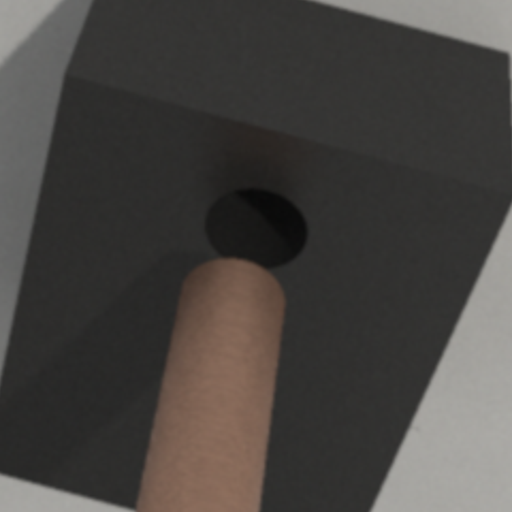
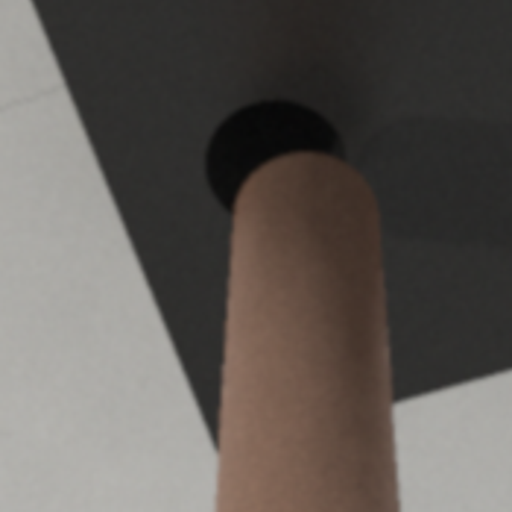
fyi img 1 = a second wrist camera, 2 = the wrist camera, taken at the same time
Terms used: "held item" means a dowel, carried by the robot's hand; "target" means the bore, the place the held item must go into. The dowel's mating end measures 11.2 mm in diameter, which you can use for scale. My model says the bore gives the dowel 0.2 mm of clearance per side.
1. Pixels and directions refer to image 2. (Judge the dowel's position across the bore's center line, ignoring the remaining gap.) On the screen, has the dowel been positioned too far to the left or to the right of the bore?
It has been positioned too far to the right.

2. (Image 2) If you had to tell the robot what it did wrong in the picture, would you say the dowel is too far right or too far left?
I'd say it's too far right.
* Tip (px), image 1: (232, 298)
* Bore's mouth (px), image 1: (256, 229)
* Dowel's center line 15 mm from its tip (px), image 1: (216, 398)
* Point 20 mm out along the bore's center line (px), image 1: (234, 351)
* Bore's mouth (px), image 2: (275, 165)
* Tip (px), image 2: (306, 219)
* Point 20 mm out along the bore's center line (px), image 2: (270, 281)
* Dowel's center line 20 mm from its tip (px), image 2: (307, 345)
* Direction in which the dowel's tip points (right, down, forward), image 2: [-0.04, -0.41, 0.91]
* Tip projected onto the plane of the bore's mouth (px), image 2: (307, 166)
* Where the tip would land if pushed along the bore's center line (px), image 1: (243, 243)

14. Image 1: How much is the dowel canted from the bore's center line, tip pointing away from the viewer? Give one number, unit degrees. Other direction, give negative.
-1

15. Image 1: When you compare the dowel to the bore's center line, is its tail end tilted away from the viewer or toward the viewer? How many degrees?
1 degree away
